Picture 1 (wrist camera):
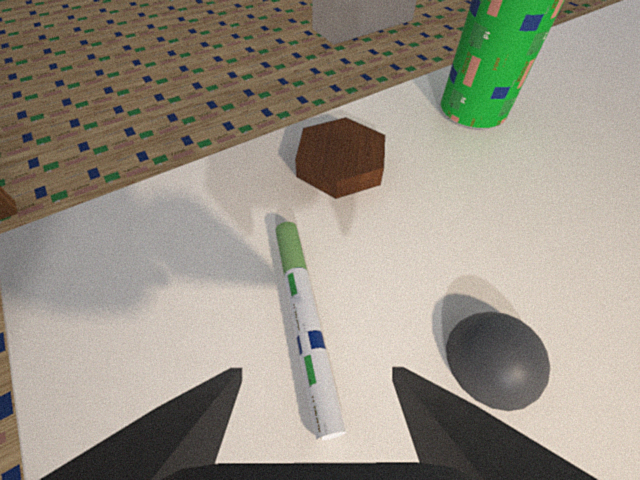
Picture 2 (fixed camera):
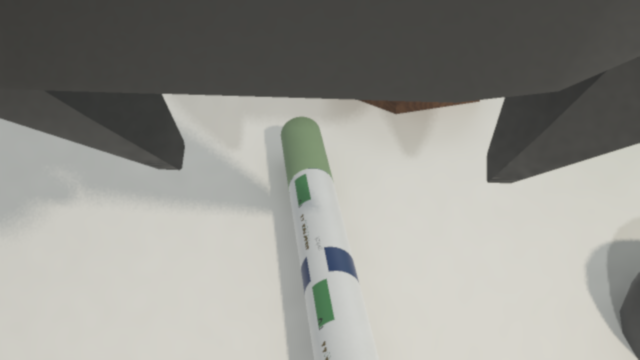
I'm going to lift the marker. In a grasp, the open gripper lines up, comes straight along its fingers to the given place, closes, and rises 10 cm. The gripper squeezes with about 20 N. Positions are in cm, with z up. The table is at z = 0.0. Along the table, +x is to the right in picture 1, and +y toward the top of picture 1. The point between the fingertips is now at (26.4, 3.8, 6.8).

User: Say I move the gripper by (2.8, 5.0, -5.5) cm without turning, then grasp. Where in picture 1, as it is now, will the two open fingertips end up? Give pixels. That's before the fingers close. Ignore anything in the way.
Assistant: (313, 317) and (412, 316)

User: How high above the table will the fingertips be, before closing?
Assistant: 1.2 cm

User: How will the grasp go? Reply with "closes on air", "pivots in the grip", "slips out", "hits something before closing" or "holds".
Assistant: hits something before closing

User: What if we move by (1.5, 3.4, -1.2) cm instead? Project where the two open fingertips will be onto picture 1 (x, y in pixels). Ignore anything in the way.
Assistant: (285, 309) and (409, 309)

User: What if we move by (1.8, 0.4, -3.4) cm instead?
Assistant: (292, 385) and (416, 385)

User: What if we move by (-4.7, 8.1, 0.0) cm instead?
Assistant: (175, 219) and (287, 219)

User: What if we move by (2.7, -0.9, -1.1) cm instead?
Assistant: (307, 404) and (453, 404)
